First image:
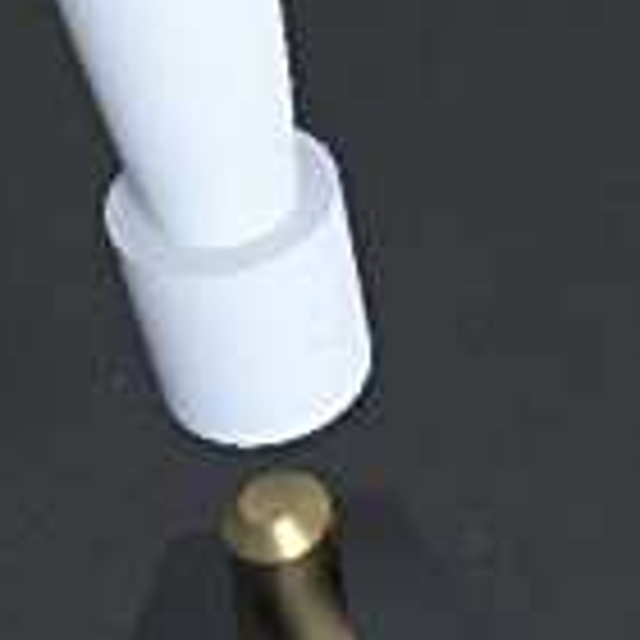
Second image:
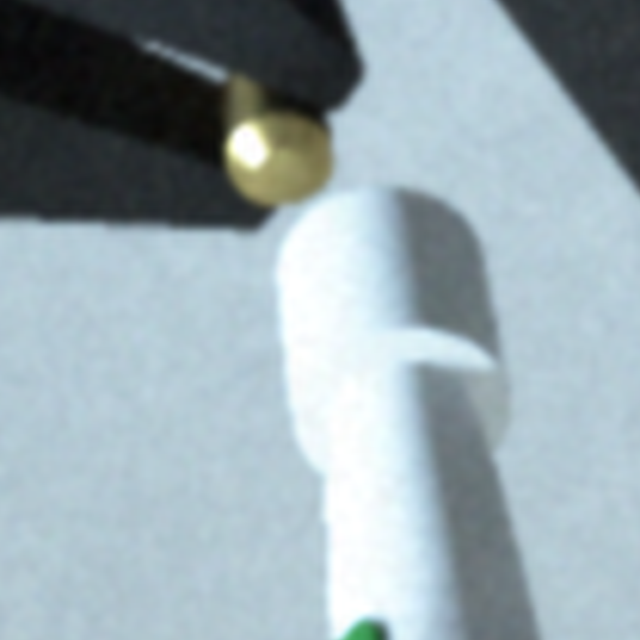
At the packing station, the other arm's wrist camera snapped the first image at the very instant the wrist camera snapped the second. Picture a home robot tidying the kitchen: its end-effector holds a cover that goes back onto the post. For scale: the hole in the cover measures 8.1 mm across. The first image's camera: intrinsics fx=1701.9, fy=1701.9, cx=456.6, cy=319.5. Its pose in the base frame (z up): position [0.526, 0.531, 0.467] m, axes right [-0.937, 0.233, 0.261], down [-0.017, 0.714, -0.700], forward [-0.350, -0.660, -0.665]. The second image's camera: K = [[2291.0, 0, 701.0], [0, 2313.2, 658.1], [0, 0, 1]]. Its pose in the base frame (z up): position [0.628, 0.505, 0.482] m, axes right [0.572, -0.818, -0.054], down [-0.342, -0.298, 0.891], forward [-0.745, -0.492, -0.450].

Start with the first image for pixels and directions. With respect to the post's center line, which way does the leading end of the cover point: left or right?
left
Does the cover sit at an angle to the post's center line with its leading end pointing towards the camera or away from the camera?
towards
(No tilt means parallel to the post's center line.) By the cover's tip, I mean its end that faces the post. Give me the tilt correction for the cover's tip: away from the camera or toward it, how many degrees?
Away from the camera, 2.1°
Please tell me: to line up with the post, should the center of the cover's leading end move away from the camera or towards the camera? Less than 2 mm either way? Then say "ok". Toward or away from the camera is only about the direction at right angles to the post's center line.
towards
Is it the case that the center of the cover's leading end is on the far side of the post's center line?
yes
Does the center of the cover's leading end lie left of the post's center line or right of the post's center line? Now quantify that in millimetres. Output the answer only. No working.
right, 3 mm
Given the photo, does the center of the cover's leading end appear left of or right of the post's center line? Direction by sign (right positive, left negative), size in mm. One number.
3
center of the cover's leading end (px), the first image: [266, 365]
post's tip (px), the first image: [269, 499]
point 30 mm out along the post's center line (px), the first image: [162, 198]
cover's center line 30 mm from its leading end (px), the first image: [178, 27]
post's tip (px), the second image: [282, 174]
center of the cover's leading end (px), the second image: [383, 269]
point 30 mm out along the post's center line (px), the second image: [302, 427]
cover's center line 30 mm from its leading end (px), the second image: [424, 548]
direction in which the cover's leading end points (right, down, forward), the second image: [-0.18, -0.73, 0.66]
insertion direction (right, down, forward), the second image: [-0.17, -0.69, 0.70]
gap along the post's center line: 3 mm
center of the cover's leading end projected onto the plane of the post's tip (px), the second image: [379, 243]
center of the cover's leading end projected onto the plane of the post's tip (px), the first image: [275, 395]
